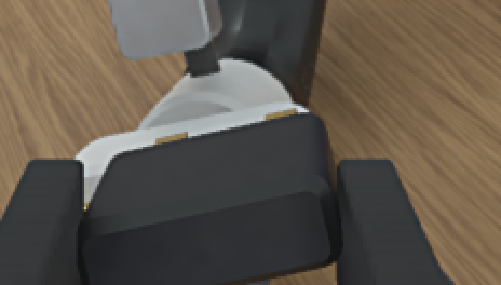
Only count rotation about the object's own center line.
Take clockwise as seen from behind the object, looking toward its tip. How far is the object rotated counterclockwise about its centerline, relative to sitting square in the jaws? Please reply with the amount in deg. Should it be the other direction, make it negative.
14
